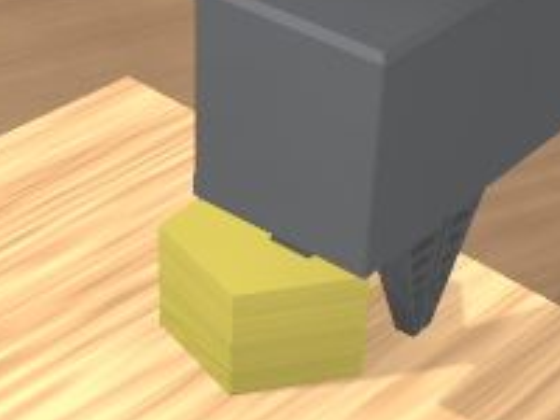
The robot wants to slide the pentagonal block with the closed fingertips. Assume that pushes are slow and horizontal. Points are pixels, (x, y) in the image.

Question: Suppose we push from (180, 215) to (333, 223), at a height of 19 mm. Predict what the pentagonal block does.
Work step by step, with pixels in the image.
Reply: In the image, it goes mostly right.
The center of mass is at (272, 281).
The push's line passes above the center of mass.
Pushing right, above the center of mass, turns it clockwise.
Answer: It slides, and turns clockwise by about 40° (seen from above).
